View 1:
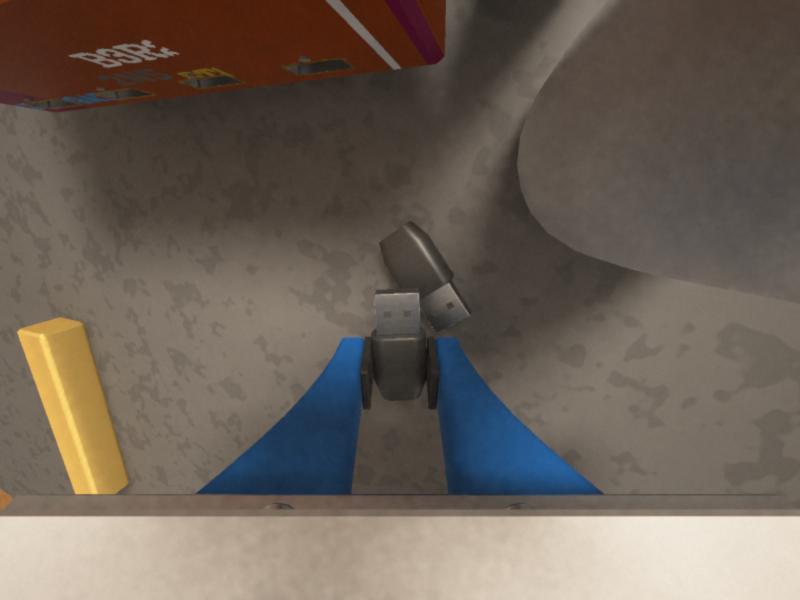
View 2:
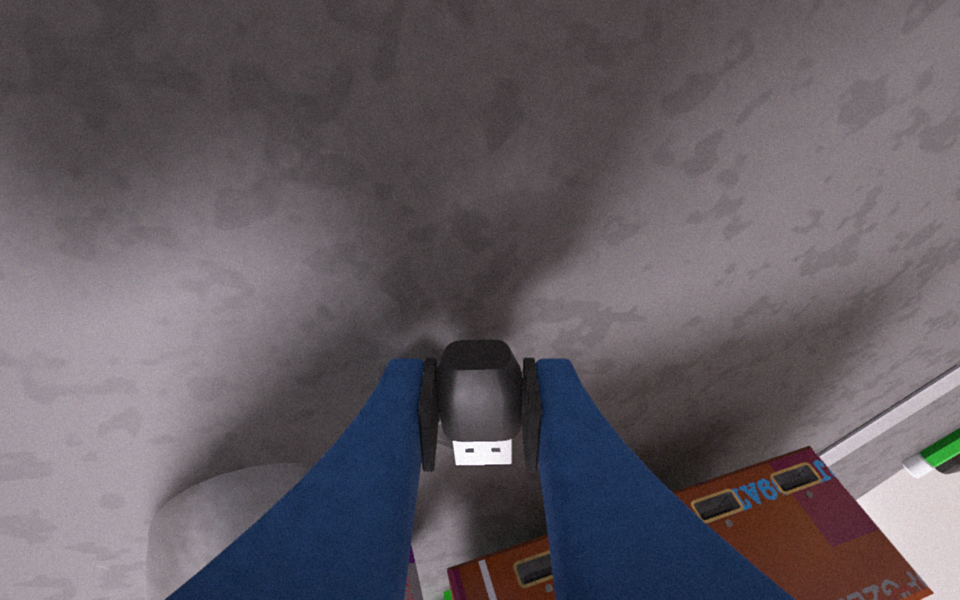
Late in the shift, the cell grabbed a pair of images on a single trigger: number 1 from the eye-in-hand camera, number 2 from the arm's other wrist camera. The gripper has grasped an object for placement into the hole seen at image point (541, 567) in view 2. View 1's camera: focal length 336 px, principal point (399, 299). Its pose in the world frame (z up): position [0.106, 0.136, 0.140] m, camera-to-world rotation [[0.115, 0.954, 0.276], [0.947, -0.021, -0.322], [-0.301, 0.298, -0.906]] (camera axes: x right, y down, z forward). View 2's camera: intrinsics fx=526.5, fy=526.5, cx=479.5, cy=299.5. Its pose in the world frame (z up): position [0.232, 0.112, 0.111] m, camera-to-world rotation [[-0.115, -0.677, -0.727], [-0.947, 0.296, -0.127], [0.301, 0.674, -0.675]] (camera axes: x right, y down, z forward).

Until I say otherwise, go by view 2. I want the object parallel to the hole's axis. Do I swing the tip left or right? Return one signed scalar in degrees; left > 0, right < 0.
+2
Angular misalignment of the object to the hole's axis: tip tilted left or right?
Right
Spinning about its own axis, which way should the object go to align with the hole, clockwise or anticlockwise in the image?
It should go anticlockwise.
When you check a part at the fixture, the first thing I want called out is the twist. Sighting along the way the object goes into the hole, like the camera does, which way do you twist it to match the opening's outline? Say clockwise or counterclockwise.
counterclockwise
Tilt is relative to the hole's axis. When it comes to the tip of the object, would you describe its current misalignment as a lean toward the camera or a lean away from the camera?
Toward
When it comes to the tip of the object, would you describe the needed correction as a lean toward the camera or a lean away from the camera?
Away
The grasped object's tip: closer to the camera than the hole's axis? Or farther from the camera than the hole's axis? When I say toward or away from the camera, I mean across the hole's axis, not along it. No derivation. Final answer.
Farther
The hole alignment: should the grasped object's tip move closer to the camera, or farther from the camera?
Closer
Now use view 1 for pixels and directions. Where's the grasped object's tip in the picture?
(396, 291)
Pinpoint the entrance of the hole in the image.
(318, 67)
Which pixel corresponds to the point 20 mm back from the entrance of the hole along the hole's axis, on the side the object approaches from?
(326, 171)
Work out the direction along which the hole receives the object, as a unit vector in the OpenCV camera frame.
[-0.02, -0.95, -0.31]
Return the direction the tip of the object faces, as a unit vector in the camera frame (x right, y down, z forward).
[-0.04, -0.94, -0.34]
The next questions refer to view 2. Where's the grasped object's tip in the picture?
(483, 455)
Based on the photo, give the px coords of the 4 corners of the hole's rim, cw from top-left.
(515, 565), (559, 550), (566, 569), (522, 585)
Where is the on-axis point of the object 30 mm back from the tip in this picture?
(477, 363)
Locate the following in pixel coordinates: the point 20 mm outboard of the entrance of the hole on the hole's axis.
(546, 539)
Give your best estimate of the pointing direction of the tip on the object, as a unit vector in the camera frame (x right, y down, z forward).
[0.04, 0.73, 0.68]
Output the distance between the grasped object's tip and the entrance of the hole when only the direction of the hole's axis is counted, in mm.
50 mm
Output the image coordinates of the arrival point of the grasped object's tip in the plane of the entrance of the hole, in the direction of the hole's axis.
(485, 543)
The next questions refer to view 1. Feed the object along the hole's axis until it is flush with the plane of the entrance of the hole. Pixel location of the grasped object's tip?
(392, 76)
